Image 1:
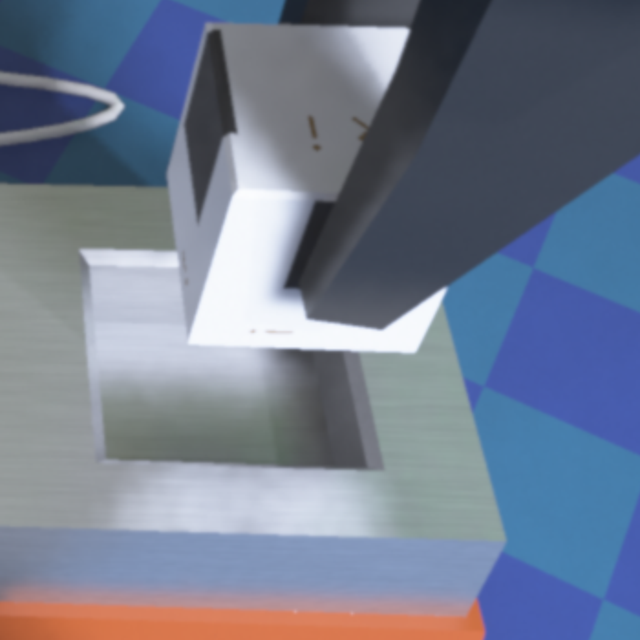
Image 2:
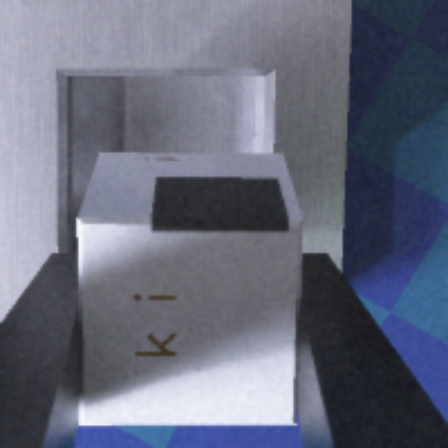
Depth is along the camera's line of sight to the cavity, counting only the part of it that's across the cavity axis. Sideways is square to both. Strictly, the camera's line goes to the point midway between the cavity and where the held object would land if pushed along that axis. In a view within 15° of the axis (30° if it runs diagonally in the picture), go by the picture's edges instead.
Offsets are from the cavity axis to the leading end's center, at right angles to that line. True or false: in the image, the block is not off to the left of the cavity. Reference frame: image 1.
True
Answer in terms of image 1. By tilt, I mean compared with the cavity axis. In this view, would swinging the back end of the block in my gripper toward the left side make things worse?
No
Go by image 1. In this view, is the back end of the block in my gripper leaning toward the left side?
No
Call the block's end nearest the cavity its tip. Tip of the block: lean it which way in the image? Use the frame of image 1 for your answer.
Right
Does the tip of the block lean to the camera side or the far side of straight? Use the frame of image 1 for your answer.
It leans to the far side, by 2°.
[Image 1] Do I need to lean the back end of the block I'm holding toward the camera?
No.
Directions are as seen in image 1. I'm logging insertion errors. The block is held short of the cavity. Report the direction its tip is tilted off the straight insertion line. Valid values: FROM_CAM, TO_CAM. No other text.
FROM_CAM
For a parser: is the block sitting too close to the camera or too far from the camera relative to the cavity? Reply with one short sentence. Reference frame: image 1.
It is too far from the camera.
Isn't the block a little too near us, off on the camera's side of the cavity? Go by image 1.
No
